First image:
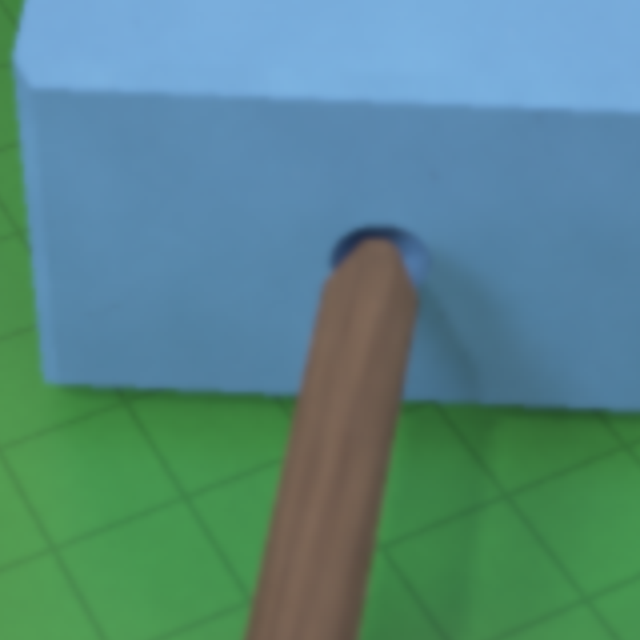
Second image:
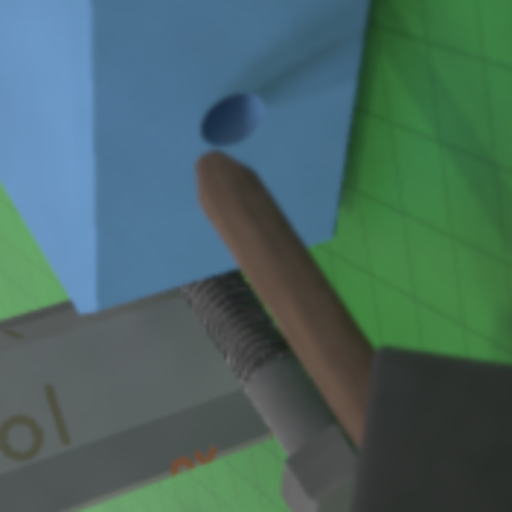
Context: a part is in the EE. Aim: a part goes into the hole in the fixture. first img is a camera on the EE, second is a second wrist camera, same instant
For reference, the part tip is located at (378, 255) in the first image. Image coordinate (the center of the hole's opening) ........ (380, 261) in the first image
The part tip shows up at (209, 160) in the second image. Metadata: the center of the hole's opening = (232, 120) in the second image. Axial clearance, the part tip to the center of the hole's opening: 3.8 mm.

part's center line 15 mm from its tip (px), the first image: (341, 441)
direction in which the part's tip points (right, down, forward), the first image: [0.19, -0.72, 0.67]
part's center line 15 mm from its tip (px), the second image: (291, 283)
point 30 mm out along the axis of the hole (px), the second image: (389, 346)
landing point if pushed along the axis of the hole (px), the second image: (190, 132)
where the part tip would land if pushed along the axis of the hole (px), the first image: (379, 214)

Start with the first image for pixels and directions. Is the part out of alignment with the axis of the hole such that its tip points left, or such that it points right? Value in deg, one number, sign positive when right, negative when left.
7

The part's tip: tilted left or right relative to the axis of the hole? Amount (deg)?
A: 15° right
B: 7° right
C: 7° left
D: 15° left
B

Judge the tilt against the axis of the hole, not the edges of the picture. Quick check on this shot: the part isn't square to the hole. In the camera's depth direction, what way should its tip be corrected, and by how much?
Away from the camera, 3°

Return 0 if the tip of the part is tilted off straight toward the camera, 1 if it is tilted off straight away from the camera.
0

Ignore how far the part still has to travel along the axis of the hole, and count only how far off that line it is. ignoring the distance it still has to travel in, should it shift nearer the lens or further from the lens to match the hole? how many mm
further from the lens, 4.3 mm

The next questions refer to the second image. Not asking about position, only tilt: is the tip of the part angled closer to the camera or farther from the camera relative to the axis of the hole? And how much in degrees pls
8° closer

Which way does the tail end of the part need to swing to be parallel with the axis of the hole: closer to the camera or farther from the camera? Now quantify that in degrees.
8° closer
